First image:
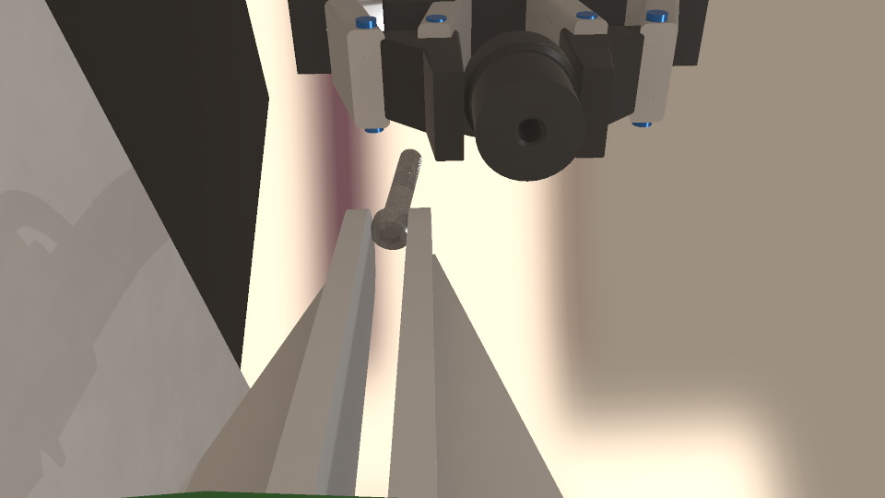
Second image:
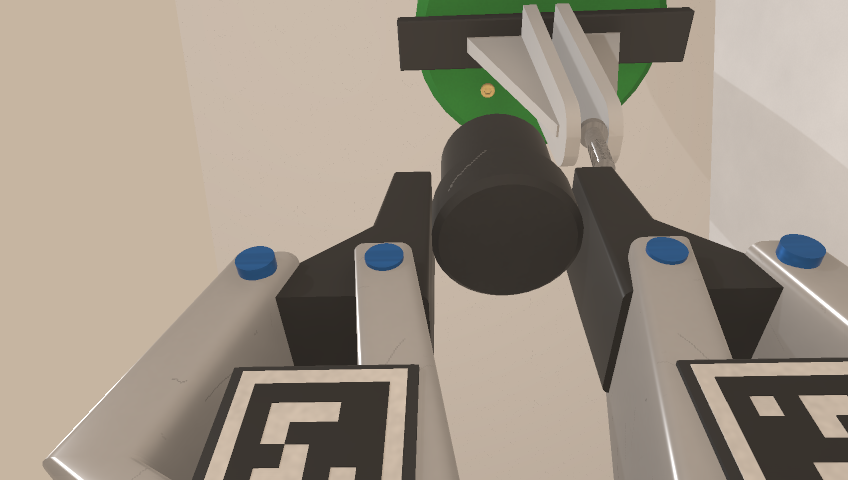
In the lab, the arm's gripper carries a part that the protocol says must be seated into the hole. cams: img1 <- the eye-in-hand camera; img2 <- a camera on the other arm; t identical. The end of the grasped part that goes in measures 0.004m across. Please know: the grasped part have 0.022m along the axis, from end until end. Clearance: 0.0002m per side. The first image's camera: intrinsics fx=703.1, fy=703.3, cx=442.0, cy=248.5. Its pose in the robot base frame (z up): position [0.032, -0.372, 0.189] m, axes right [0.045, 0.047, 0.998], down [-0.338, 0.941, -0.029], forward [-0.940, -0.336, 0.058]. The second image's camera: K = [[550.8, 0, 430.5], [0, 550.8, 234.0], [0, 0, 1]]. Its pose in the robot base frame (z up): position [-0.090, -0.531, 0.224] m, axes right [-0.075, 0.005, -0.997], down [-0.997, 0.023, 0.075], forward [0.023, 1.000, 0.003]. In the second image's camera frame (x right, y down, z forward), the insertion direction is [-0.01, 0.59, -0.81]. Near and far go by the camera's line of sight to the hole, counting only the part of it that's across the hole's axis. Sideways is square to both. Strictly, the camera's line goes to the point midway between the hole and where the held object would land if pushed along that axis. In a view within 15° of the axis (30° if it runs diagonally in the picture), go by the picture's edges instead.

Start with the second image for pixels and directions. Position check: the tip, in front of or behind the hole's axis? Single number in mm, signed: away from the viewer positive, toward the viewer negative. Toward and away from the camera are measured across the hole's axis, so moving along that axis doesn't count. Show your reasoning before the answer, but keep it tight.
The second image: tip at (604, 169), hole at (494, 163)
The first image: tip at (411, 158), hole at (530, 131)
Let g be the gap along the axis, d the offset away from the second image's camera, and s the offset to the right in the second image
s ≈ 18.4 mm
In the second image it looks -4.7 mm out along the axis: 0.49 g - 0.86 d + 0.16 s = -4.7
In the first image it looks -1.9 mm out along the axis: 0.41 g + 0.71 d - 0.56 s = -1.9
Solving: g = 2.6 mm, d = 10.4 mm
Answer: +10.4
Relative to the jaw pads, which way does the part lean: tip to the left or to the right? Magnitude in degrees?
left, 7 deg
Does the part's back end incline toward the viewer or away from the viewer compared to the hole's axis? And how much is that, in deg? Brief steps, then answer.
Tip at (604, 169)
20 mm back along its center line: (592, 133)
If it were straight, that would be at (582, 123)
The difference has a component of 12.6 px away from the viewer
At about 4.05 px/mm, that's 12.6 / 4.05 = 3.1 mm
Its back end leans asin(3.1 / 20) = 9° that way, so its tip points toward the viewer
Answer: away, 9 deg
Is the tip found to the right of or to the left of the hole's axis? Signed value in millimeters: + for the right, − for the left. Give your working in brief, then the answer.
Tip at (604, 169), hole at (494, 163)
Gap along the axis ≈ 2.6 mm
Pushed straight in, it lands at (608, 176)
Its miss has a component of 104.0 px to the right
Scale that way ≈ 5.65 px/mm
Offset = 104.0 / 5.65 = 18.4 mm
Answer: +18.4
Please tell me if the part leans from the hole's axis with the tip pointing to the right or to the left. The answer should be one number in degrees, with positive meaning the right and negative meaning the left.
-4
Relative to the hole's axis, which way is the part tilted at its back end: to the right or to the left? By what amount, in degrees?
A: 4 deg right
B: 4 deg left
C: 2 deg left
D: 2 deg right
A
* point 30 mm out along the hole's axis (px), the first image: (555, 218)
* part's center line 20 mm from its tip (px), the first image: (391, 228)
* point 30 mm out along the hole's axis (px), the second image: (483, 98)
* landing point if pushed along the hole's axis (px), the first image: (411, 151)
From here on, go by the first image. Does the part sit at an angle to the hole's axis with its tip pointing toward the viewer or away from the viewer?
toward
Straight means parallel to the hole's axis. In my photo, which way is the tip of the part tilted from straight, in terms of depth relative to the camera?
Toward the camera
